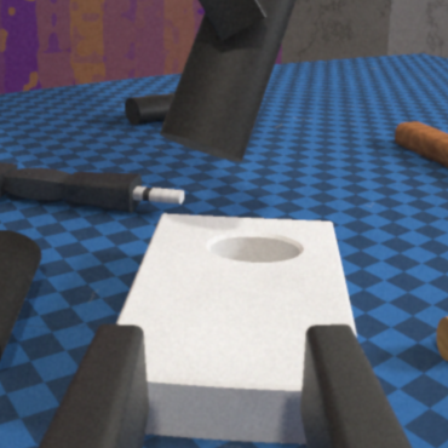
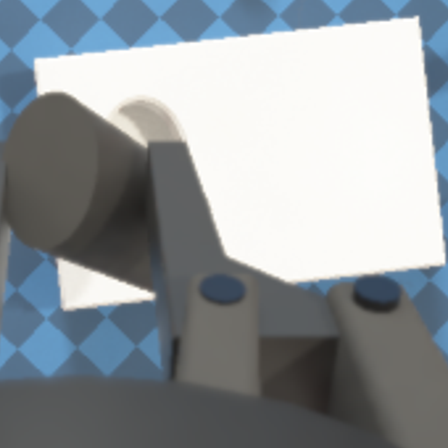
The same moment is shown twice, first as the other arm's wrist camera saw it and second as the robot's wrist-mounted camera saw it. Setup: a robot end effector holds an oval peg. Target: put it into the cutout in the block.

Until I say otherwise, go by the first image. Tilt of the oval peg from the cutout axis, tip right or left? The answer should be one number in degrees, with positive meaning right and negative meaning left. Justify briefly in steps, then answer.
Tip at x=200, y=147
20 mm back along its center line: x=228, y=67
If it were straight, that would be at x=201, y=60
The difference has a component of 26.0 px right
At about 4.41 px/mm, that's 26.0 / 4.41 = 5.9 mm
Its tail end leans asin(5.9 / 20) = 17° that way, so its tip points left
=> -17
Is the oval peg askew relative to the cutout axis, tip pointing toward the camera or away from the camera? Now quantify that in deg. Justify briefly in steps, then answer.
If it were straight, the oval peg would be seen about 73° from end-on
It's seen about 98° from end-on
Its tail end leans 98 - 73 = 25° away from the camera, so its tip points toward the camera
=> toward, 25 degrees
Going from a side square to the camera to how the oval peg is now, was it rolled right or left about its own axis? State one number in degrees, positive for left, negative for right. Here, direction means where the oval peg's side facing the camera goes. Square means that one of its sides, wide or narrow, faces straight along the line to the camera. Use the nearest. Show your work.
Across its tip, its midline runs from x=160, y=135 to x=241, y=160
Square to the camera, that would run from x=159, y=133 to x=241, y=162
So it's rolled about 12° left
=> 12
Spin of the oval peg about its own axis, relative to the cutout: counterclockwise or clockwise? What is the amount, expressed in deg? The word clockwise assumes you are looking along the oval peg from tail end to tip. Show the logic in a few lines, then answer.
Across its tip, its midline runs from x=160, y=135 to x=241, y=160
Matched to the cutout, that would run from x=159, y=133 to x=241, y=161
So it's rolled about 8° clockwise
=> clockwise, 8 degrees
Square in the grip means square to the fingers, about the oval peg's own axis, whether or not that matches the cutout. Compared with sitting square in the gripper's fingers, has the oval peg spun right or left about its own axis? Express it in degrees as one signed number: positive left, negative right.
4
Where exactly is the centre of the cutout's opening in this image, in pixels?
x=255, y=246
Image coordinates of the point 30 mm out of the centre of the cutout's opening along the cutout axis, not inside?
x=260, y=126
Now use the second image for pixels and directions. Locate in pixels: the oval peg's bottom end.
x=174, y=236
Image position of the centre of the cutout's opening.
x=144, y=159
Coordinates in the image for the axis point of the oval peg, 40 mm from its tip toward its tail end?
x=60, y=176
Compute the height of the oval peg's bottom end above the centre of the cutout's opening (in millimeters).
24.6 mm
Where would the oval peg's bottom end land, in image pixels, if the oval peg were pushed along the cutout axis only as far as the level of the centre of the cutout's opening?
x=157, y=231
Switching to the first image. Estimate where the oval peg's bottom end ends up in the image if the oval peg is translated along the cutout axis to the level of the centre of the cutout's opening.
x=199, y=245
